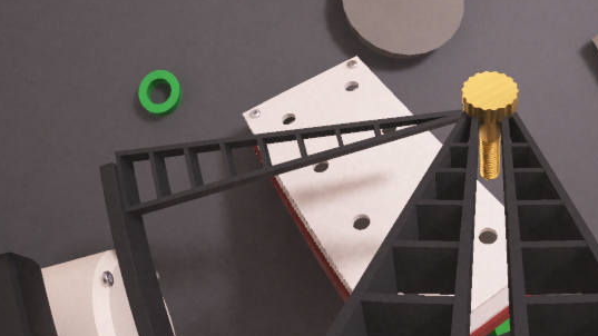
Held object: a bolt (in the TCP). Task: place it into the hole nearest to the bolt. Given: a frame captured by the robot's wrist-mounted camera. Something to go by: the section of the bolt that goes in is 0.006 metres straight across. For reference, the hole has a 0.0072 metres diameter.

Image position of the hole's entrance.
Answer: [487, 235]
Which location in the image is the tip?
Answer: [489, 172]
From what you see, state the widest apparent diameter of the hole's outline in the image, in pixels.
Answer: 20
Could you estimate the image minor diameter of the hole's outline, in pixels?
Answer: 17
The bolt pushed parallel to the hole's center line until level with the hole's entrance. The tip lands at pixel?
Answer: [487, 239]
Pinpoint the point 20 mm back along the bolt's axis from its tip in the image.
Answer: [489, 128]
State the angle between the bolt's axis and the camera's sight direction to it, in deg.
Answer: 37
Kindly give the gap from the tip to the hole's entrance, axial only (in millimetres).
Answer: 41.3
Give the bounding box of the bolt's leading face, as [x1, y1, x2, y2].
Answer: [480, 165, 499, 180]
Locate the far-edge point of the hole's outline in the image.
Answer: [488, 227]
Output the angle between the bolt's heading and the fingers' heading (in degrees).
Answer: 64
